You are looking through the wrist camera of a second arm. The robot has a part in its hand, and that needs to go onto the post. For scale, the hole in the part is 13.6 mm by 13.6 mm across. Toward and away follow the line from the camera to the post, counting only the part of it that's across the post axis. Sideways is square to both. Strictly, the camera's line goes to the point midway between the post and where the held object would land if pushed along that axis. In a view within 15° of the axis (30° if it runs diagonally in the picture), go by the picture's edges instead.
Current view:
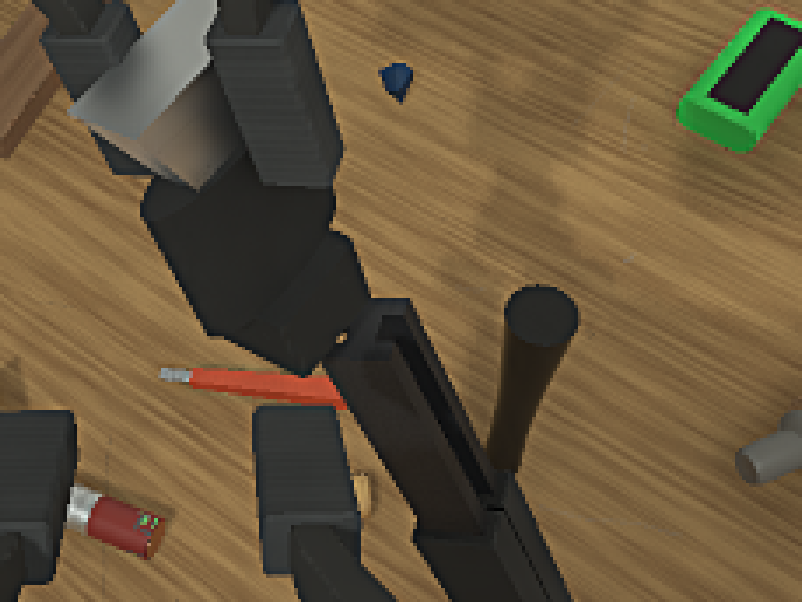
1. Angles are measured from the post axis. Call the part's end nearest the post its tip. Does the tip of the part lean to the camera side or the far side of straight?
It leans to the far side, by 7°.
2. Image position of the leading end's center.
[295, 315]
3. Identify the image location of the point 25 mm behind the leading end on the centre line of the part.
[251, 213]
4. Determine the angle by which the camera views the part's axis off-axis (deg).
39
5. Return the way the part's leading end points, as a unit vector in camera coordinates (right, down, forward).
[0.26, 0.58, 0.77]
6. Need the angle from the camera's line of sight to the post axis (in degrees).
43
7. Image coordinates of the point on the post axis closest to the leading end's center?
[344, 293]
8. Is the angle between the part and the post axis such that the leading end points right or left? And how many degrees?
5 degrees left
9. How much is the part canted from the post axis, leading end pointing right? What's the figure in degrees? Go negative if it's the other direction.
-5
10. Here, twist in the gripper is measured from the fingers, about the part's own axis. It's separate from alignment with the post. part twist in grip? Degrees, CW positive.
+20°
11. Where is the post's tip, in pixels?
[363, 327]
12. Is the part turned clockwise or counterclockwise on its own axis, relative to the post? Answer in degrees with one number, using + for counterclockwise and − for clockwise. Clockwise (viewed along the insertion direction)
-20
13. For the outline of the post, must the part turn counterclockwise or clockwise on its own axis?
Counterclockwise
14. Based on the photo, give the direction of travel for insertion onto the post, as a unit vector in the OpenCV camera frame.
[0.38, 0.61, 0.70]
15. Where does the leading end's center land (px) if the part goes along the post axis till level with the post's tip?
[316, 348]
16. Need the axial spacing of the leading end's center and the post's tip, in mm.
9
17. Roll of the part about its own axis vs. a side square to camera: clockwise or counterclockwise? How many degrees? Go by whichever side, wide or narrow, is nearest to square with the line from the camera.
34 degrees counterclockwise
